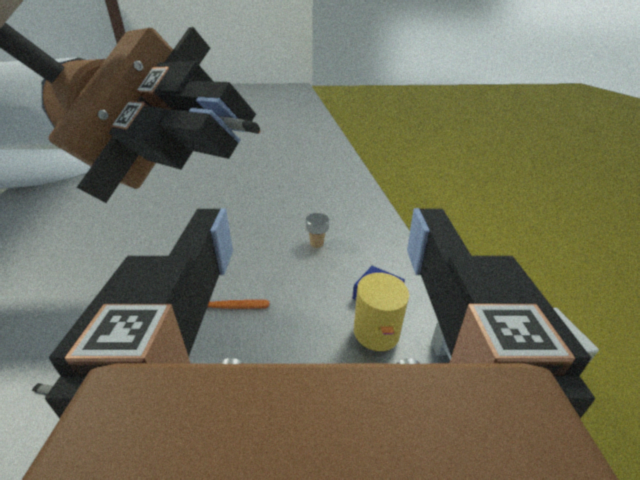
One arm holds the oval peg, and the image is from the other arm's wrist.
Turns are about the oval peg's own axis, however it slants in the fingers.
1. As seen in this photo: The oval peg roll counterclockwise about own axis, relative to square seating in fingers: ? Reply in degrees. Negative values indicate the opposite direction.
8
